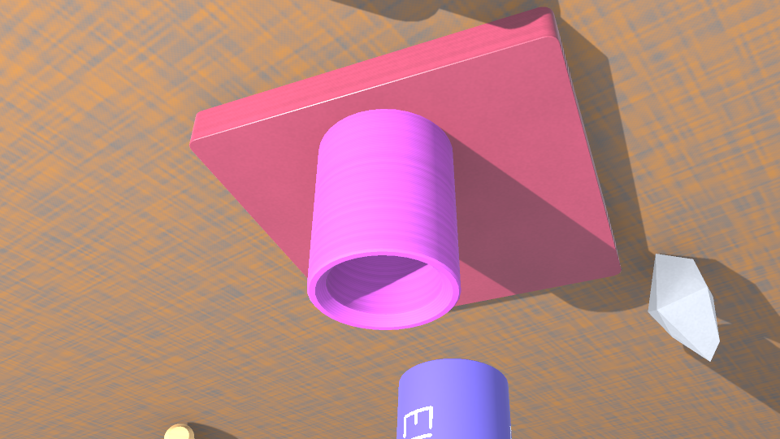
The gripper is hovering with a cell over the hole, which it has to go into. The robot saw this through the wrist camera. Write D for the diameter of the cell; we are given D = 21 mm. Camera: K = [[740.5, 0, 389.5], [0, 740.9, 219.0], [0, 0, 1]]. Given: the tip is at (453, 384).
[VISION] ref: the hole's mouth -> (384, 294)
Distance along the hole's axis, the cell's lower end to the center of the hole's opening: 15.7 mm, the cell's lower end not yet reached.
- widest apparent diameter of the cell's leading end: 109 px
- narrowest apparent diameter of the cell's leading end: 52 px
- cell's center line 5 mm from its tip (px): (453, 408)
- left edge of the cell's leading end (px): (399, 383)
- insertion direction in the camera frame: [0.01, -0.80, 0.60]
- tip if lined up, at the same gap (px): (383, 367)
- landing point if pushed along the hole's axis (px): (449, 313)
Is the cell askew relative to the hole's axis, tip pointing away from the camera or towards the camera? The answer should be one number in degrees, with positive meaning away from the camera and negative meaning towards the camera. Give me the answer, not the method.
4
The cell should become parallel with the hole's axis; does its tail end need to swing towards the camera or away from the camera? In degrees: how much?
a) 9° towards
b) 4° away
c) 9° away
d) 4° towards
b
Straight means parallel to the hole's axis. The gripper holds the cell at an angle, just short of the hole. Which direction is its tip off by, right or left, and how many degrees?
Right, 2 degrees
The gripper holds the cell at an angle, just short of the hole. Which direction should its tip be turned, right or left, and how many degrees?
Left, 2 degrees
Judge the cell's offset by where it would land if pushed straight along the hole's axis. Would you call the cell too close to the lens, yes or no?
No
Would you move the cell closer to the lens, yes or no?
Yes
